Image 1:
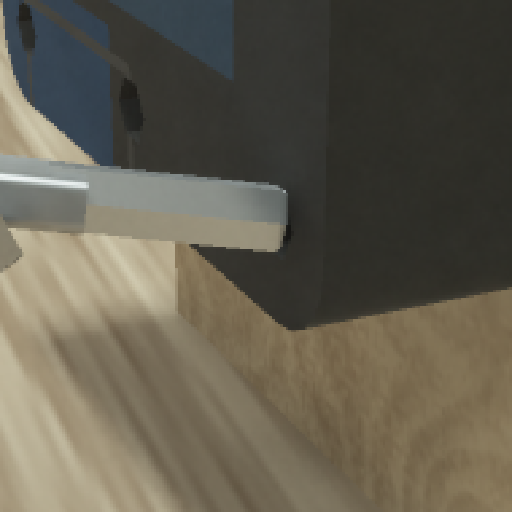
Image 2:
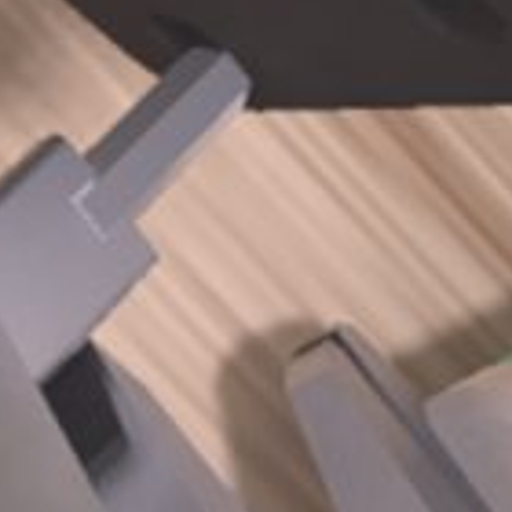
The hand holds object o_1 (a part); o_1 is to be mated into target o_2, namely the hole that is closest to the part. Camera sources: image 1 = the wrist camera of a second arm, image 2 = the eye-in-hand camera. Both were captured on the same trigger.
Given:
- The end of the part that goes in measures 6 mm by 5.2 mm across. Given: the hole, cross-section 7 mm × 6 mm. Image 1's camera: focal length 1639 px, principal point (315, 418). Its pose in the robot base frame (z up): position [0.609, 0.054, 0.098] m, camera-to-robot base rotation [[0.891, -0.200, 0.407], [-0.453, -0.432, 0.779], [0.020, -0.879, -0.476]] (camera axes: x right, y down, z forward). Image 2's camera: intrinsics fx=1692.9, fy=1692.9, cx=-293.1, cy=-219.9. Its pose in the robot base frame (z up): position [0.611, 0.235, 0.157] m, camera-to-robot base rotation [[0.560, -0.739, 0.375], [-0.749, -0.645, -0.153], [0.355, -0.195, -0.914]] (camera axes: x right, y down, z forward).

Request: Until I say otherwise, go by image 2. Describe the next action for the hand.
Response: Swing the part's tail end 11.6° to the right and 16.8° further from the camera, pivoting on its leading end. Roll it 10.3° clockwise, as seen from its tail end. Shift the part 3.7 mm to the left. Then push it straight in.
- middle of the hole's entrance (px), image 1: (274, 220)
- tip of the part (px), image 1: (281, 219)
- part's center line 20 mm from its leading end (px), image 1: (40, 193)
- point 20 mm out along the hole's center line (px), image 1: (52, 257)
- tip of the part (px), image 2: (220, 75)
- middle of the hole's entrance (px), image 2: (184, 39)
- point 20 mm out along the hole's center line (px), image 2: (61, 254)
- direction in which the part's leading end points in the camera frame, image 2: [0.71, -0.46, 0.53]
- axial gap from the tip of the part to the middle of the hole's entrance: 1.0 mm
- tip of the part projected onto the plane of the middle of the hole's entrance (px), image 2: (226, 64)
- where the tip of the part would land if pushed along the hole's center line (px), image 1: (291, 217)

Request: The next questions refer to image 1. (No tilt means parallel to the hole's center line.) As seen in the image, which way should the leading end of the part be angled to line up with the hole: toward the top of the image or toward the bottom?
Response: top

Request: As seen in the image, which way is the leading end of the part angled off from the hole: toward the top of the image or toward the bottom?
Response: bottom
